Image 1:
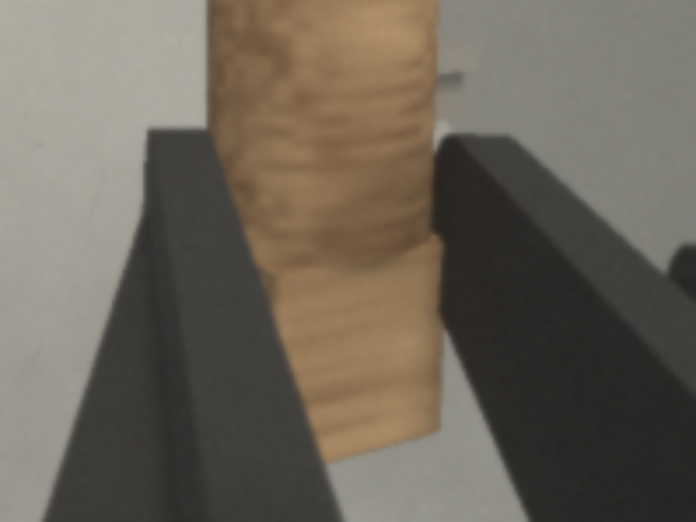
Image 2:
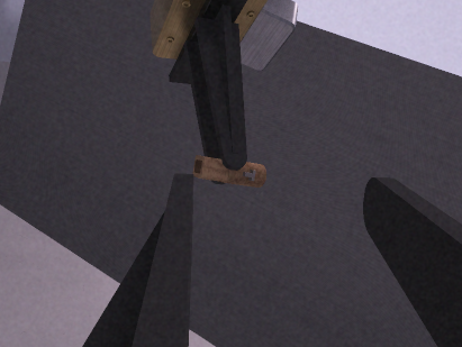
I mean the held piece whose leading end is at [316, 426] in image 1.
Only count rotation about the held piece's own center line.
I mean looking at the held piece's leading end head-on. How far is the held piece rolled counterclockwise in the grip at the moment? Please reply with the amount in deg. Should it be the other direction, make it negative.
-26.6
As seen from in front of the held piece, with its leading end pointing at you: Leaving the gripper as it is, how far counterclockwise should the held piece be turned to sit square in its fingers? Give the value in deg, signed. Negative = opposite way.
26.6
